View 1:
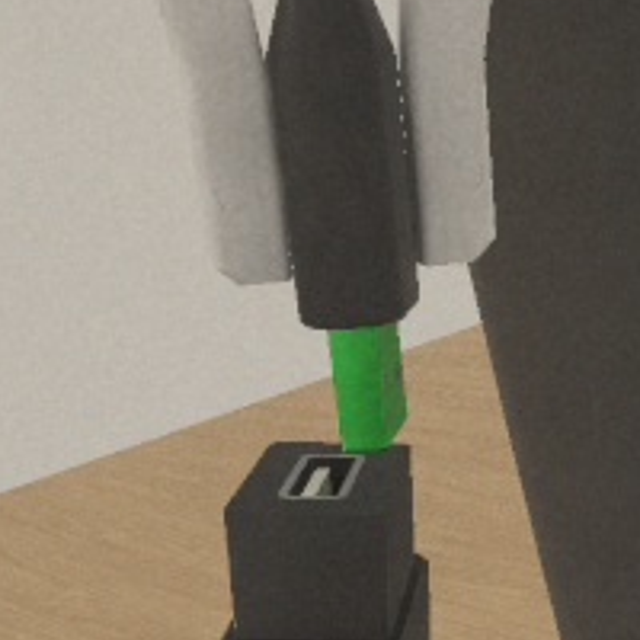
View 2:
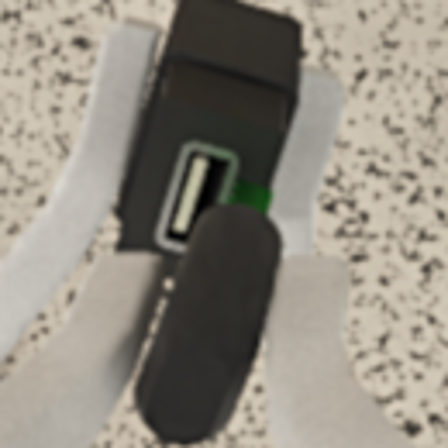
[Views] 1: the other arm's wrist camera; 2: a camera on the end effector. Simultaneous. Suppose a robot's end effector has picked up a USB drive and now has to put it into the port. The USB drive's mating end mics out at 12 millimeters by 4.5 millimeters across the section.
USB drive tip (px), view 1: (376, 435)
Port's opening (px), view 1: (323, 475)
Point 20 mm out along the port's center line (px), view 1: (310, 274)
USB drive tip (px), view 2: (239, 228)
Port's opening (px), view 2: (196, 199)
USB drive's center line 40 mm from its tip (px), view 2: (188, 393)
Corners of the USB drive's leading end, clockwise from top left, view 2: (238, 177), (275, 190), (241, 278), (205, 265)
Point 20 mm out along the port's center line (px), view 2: (181, 276)
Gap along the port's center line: 4.3 mm
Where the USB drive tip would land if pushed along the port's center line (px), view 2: (241, 213)
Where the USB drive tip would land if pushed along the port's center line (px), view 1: (378, 476)
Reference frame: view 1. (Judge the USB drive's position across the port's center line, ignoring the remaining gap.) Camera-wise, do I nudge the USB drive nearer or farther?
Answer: farther
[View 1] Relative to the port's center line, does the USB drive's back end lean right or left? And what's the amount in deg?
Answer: Left, 4°
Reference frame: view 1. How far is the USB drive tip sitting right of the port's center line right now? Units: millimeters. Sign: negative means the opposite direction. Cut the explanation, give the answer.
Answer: 5.5
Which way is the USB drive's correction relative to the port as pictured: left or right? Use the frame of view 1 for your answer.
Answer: Left
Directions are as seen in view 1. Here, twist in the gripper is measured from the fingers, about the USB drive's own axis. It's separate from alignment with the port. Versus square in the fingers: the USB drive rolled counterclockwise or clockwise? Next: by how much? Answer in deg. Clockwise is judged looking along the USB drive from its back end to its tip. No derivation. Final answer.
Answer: Clockwise, 21°
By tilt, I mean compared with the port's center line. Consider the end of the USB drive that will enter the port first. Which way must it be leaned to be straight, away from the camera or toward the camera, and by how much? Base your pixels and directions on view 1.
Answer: Away from the camera, 2°
